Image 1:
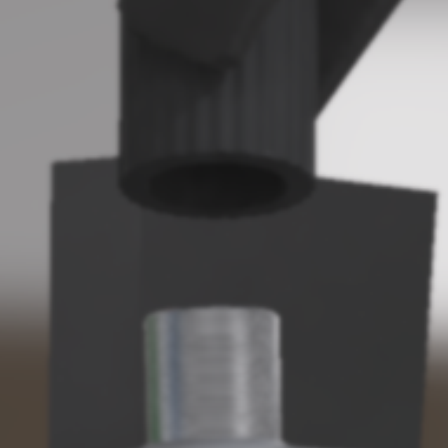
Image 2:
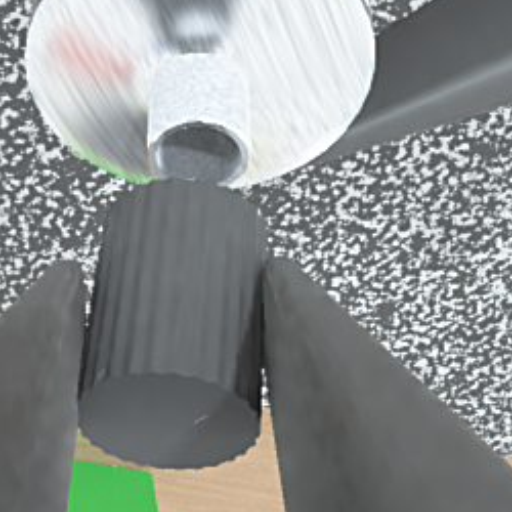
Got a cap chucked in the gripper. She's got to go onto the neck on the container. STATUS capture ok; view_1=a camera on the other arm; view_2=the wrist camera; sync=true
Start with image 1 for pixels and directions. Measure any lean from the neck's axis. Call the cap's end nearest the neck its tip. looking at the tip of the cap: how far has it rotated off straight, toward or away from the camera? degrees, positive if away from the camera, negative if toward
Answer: -3.6°
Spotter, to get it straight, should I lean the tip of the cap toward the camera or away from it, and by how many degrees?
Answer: Away from the camera, 3.6°
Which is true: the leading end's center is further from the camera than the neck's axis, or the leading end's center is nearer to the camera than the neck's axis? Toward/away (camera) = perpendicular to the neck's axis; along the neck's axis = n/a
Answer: Further
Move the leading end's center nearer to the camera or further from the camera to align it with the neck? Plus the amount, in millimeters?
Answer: Nearer, 1.5 mm
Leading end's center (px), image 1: (217, 187)
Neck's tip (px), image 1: (211, 317)
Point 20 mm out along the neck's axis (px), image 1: (206, 123)
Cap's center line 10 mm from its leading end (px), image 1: (217, 93)
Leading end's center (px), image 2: (185, 234)
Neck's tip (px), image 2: (198, 157)
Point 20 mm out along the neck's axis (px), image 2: (199, 275)
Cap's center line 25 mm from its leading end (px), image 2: (168, 404)
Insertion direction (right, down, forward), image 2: [0.03, -0.79, 0.61]
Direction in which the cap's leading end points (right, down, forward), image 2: [0.10, -0.79, 0.61]
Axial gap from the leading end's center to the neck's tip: 13.8 mm
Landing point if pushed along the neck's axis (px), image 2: (185, 155)
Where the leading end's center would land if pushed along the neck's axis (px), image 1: (220, 320)
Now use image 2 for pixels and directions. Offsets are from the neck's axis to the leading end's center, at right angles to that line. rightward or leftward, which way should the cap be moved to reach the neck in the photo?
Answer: rightward
